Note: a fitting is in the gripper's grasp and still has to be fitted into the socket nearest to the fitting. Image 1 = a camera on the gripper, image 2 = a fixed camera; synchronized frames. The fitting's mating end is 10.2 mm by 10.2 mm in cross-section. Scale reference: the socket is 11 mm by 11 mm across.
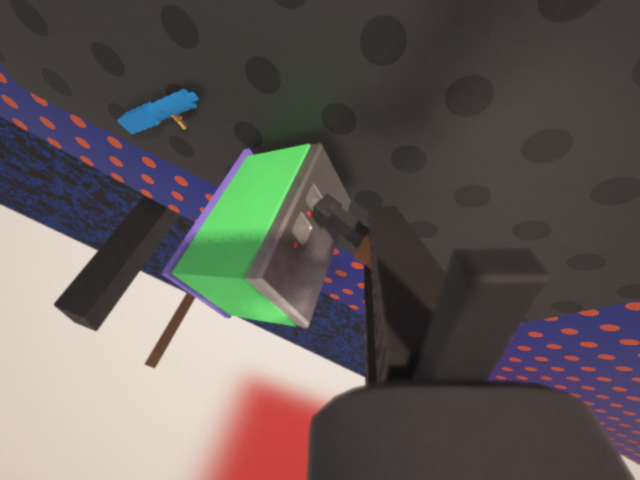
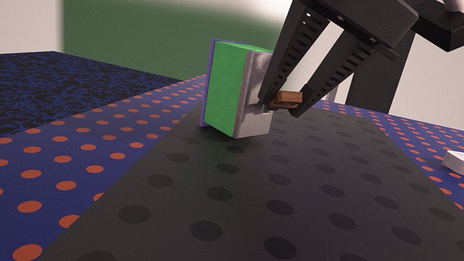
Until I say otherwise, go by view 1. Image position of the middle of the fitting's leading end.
[319, 205]

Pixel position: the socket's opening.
[314, 199]

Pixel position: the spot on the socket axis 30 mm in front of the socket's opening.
[373, 194]

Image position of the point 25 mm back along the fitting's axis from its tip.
[361, 237]

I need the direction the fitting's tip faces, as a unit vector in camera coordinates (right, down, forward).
[-0.76, -0.61, 0.22]

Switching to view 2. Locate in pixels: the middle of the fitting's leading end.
[271, 105]

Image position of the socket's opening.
[266, 108]

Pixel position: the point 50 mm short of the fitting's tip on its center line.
[287, 98]

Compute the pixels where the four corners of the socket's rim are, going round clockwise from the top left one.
[264, 102], [271, 102], [269, 113], [261, 113]

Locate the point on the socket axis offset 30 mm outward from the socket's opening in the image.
[290, 118]

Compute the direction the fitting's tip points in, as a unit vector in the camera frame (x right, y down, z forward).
[-0.14, 0.03, 0.99]

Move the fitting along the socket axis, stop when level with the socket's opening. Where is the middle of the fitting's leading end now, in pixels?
[267, 103]

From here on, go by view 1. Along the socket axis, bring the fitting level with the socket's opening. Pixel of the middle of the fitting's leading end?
[311, 205]

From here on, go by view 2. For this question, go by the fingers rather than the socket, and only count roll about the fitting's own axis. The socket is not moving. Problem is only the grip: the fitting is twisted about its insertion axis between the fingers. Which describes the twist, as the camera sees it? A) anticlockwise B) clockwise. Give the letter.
A

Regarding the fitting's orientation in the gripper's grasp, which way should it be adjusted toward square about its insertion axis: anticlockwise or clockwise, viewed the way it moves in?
Clockwise

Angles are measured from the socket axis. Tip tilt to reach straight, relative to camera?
40° toward the camera.

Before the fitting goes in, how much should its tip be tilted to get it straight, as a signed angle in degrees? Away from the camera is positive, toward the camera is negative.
-40°

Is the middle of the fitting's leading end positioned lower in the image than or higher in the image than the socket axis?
Higher

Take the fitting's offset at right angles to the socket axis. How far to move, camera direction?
1.0 mm away from the camera.

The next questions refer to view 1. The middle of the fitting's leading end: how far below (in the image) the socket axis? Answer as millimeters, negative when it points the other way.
2.7

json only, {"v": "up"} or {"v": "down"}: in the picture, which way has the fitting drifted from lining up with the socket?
{"v": "down"}
